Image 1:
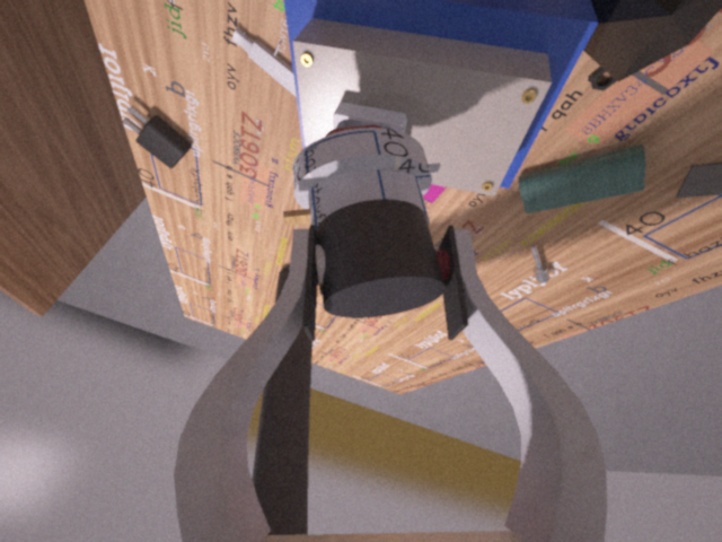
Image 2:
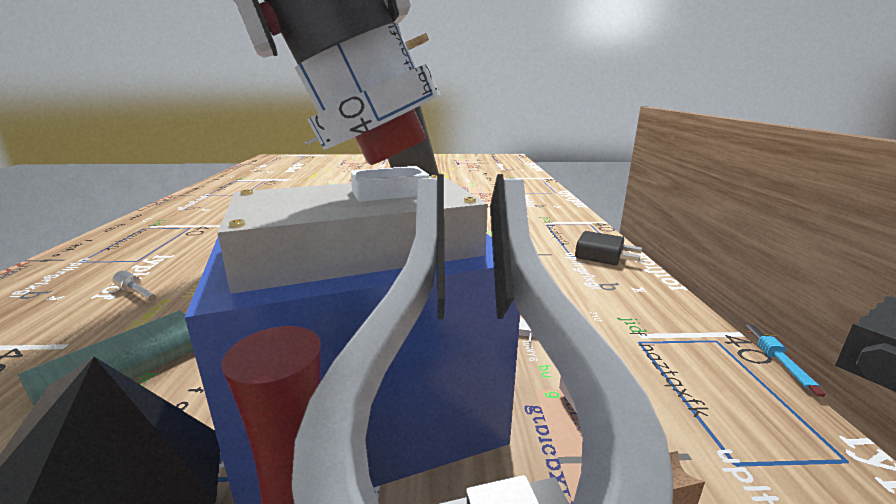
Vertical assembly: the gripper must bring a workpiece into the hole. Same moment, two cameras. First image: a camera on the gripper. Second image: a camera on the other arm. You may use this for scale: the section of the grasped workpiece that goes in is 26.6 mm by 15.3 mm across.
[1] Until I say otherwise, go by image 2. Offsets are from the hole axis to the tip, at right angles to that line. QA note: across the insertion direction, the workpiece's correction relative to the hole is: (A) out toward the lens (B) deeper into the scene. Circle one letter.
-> B
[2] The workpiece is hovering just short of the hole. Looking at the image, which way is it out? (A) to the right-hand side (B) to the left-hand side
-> A
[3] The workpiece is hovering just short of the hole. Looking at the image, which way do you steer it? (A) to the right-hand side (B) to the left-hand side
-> B
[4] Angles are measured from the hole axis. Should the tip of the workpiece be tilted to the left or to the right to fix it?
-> The tip should be tilted to the left.
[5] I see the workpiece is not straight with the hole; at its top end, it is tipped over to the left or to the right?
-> It is tipped to the left.
